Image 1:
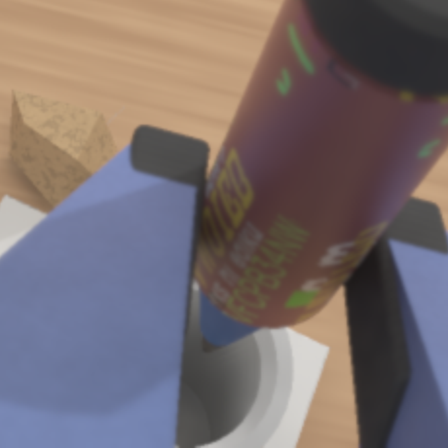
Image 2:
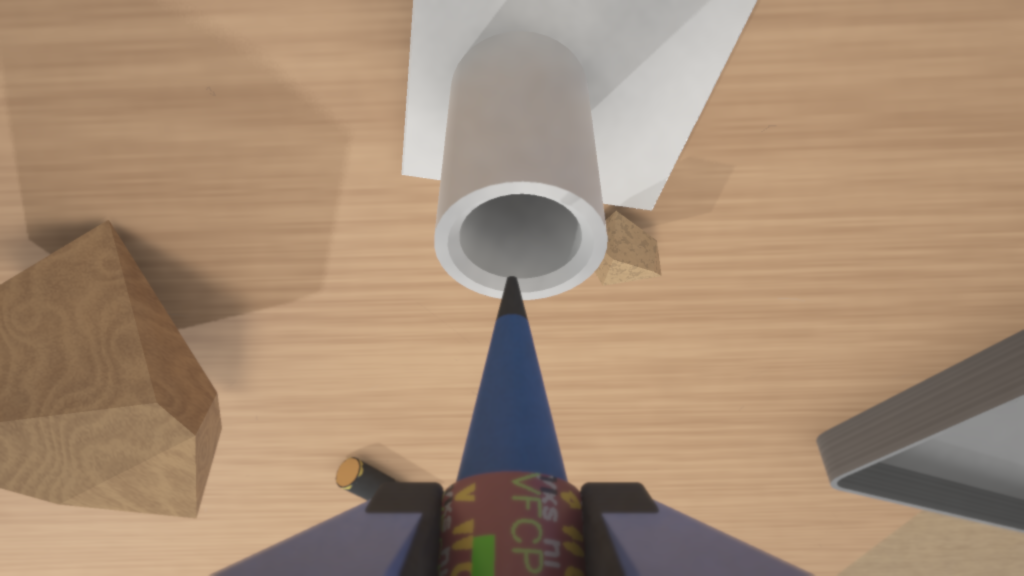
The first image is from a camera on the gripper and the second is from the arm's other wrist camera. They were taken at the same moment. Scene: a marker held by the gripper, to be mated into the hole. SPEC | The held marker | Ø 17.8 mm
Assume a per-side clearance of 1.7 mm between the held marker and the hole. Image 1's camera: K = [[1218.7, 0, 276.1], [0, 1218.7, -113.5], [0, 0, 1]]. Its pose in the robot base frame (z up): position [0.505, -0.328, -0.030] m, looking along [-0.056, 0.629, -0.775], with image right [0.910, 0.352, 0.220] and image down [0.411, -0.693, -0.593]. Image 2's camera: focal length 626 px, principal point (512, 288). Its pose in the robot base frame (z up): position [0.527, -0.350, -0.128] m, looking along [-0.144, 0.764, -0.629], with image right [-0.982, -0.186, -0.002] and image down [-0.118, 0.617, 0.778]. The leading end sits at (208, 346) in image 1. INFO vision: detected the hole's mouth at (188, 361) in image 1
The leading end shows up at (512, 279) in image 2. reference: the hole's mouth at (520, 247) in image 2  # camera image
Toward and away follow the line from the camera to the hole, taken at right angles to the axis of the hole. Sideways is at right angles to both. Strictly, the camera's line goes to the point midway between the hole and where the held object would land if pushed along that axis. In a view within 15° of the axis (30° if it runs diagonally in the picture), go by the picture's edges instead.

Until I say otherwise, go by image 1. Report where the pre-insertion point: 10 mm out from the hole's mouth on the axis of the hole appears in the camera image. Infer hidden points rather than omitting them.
(201, 339)
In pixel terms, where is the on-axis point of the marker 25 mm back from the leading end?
(245, 282)
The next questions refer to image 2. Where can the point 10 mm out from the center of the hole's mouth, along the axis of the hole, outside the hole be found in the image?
(521, 293)
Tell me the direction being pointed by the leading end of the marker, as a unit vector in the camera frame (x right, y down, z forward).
[0.00, -0.78, 0.63]
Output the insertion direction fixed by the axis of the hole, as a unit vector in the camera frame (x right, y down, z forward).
[0.00, -0.78, 0.63]
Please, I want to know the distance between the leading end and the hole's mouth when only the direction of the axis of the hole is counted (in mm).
6.8
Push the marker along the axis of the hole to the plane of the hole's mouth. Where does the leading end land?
(512, 248)
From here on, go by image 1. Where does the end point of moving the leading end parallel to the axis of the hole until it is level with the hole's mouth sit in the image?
(199, 361)
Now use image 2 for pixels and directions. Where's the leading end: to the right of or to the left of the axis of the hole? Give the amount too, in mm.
1.5 mm left
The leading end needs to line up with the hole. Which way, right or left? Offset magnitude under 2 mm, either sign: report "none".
none
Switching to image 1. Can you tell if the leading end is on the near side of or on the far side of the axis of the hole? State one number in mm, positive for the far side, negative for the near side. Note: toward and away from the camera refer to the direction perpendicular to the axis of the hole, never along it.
0.8
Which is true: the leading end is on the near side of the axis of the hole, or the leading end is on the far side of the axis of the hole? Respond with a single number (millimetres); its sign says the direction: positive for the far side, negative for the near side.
0.8
